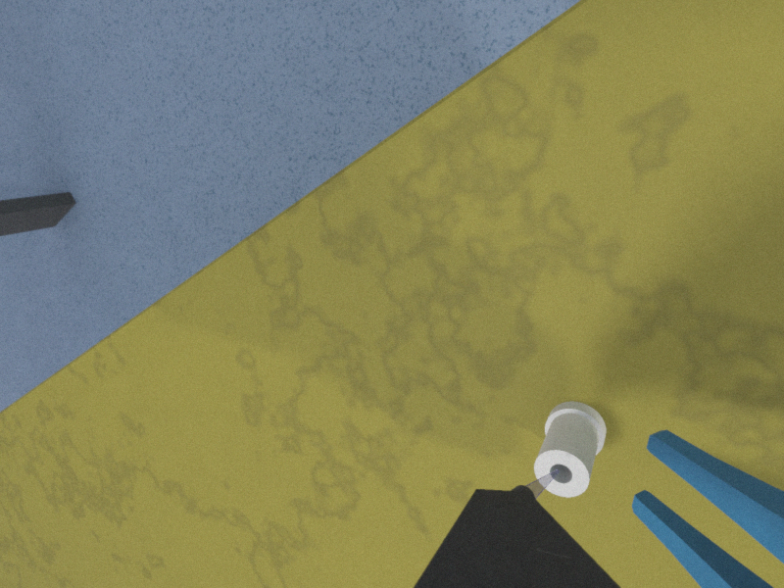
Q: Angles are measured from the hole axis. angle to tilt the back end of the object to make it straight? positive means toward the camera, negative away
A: -12°

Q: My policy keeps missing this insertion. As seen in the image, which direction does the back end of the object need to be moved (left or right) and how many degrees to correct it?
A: Right, 14 degrees

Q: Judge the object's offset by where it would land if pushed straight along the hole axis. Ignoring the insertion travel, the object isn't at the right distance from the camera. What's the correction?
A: Move it farther from the camera.

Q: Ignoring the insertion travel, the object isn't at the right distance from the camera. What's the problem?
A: It's too close to the camera.
